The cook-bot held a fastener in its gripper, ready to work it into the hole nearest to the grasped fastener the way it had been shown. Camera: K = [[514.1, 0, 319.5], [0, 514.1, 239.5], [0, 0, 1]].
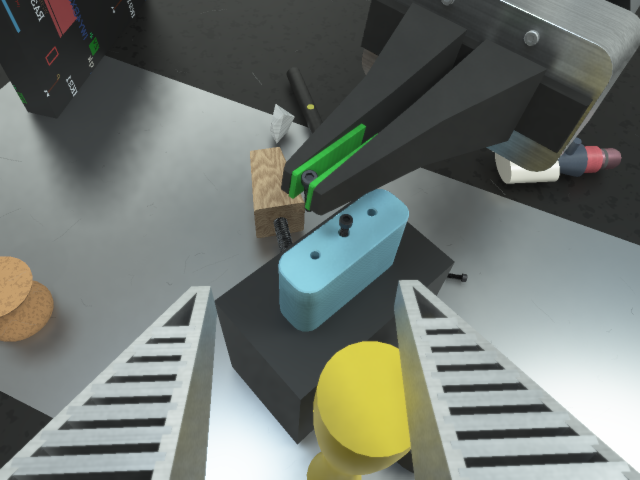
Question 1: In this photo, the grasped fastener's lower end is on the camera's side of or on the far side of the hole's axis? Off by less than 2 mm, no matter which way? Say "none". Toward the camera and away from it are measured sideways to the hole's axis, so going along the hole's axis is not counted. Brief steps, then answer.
Tip at [309, 207], hole at [314, 254]
Gap along the axis ≈ 20.8 mm
Pushed straight in, it lands at [307, 244]
Its miss has a component of 9.8 px away from the camera
Scale that way ≈ 2.51 px/mm
Offset = 9.8 / 2.51 = 3.9 mm
=> far side

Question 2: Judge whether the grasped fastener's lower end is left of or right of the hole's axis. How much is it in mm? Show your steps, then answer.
Tip at [309, 207], hole at [314, 254]
Gap along the axis ≈ 20.8 mm
Pushed straight in, it lands at [307, 244]
Its miss has a component of 8.6 px left
Scale that way ≈ 2.96 px/mm
Offset = 8.6 / 2.96 = 2.9 mm
=> 2.9 mm left

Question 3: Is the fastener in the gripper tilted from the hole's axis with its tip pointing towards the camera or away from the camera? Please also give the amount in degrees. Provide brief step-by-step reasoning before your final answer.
If it were straight, the fastener would be seen about 36° from end-on
It's seen about 23° from end-on
Its top leans 36 - 23 = 13° towards the camera, so its tip points away from the camera
=> 13° away

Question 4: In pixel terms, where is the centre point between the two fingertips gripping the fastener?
[300, 192]

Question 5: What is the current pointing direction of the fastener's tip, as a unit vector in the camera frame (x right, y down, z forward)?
[-0.02, 0.33, 0.94]

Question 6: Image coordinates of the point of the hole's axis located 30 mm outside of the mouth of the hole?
[319, 200]
